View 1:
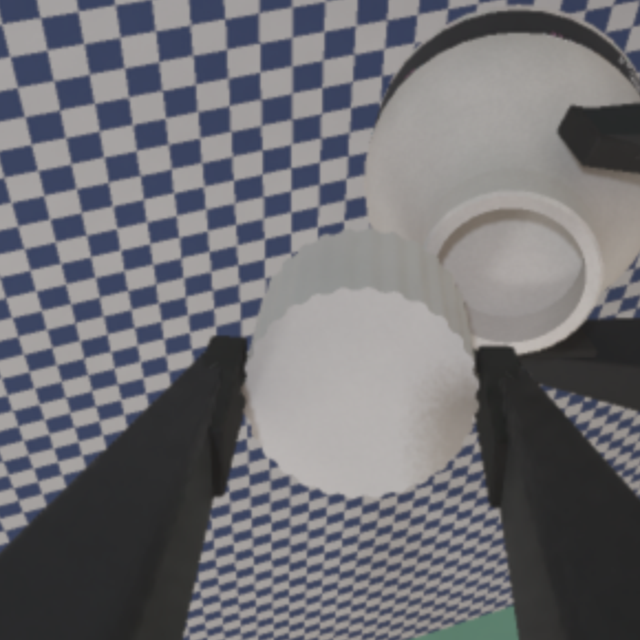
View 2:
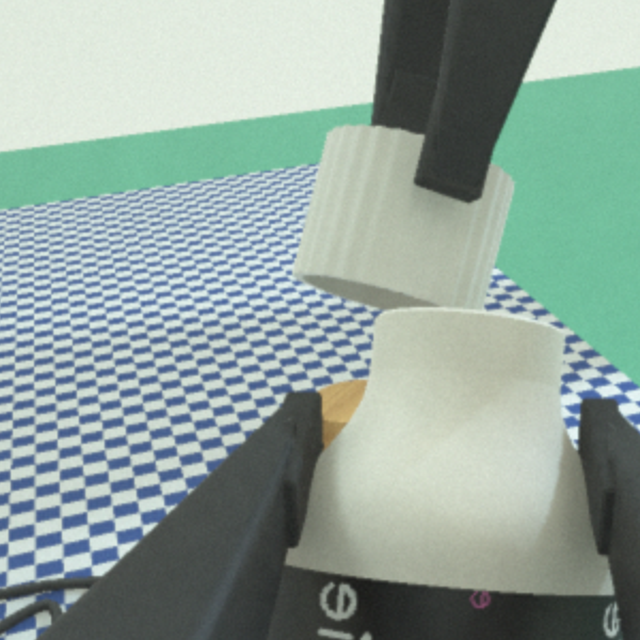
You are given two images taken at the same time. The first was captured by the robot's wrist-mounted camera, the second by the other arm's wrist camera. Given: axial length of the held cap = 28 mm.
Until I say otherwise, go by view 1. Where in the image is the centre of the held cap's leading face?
(362, 328)

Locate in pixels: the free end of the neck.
(509, 278)

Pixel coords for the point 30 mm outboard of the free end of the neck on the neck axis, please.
(507, 367)

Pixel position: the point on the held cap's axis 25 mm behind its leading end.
(360, 389)

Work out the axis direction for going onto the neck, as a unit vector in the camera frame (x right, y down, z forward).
[0.13, -0.58, 0.80]

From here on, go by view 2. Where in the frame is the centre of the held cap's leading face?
(385, 300)

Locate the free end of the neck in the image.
(470, 325)

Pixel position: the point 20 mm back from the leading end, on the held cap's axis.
(410, 202)

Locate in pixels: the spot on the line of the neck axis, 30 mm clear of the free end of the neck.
(485, 159)

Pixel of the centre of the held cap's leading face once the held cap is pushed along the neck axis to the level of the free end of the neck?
(382, 335)

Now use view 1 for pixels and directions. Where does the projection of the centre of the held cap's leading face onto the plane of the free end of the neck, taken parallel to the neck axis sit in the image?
(367, 309)

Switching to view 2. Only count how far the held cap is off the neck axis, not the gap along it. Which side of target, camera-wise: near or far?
Far.

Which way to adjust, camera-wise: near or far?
Near.

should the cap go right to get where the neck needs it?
yes

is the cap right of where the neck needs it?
no

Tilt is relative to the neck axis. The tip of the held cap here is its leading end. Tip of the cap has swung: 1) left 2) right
1

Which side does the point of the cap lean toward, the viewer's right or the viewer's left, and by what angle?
The viewer's left, 9°

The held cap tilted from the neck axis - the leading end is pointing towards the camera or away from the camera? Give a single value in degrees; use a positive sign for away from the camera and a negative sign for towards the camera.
3

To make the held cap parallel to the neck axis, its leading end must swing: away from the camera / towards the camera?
towards

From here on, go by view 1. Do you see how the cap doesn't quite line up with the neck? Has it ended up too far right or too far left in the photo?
It's ended up too far left.
